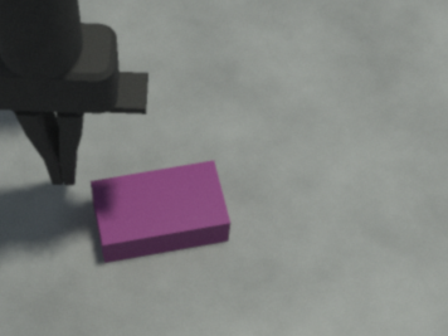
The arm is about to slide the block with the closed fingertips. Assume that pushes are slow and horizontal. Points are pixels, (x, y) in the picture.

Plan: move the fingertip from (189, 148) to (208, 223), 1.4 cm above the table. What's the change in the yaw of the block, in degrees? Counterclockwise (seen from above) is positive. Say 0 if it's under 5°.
-52
